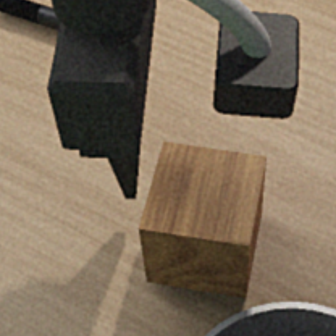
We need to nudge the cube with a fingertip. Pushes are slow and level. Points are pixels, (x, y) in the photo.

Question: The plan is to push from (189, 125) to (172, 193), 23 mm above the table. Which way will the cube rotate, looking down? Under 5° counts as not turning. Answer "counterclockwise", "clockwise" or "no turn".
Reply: counterclockwise
